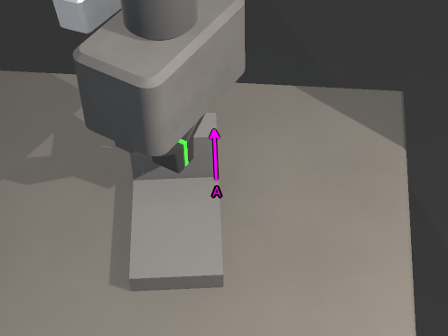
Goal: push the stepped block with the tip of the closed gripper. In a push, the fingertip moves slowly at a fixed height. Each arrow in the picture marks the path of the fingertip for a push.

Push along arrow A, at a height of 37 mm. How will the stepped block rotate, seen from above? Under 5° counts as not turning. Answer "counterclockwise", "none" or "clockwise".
counterclockwise
